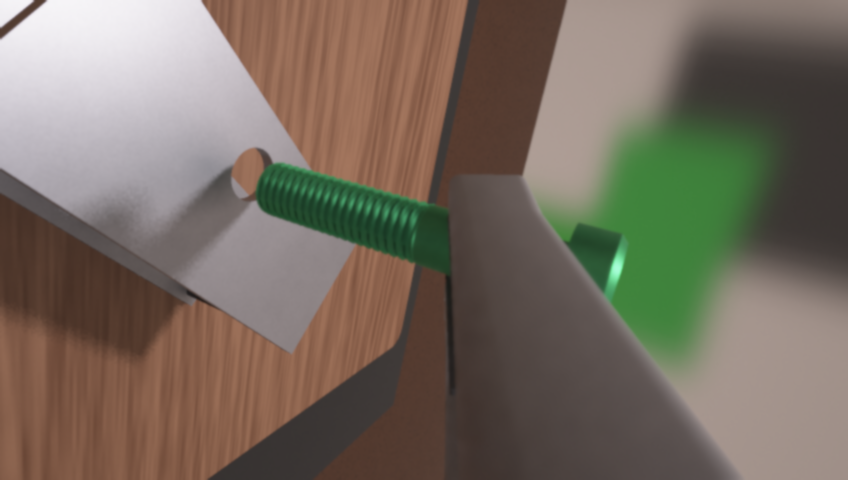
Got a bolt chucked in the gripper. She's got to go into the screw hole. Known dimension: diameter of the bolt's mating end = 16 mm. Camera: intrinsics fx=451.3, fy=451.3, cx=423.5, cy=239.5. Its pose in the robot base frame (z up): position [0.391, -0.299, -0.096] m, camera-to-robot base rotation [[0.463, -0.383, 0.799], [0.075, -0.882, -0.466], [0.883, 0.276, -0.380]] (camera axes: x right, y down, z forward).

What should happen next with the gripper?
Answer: Shift the bolt 2 mm up in the image and 2 mm away from the camera. Then push it straight in.

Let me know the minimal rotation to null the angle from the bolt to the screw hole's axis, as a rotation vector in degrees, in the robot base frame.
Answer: [0, 0, 0]

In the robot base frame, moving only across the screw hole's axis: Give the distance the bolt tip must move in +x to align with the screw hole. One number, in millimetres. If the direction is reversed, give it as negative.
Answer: 3

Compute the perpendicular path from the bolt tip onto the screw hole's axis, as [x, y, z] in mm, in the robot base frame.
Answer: [2.9, 0.7, 0.0]
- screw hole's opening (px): x=253, y=175
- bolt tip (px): x=274, y=188
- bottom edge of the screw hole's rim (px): x=245, y=201
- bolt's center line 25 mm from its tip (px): x=344, y=209
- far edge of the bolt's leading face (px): x=290, y=193
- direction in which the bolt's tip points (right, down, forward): [-0.88, -0.28, 0.38]
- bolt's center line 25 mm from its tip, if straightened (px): x=344, y=209
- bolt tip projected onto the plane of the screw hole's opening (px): x=246, y=179
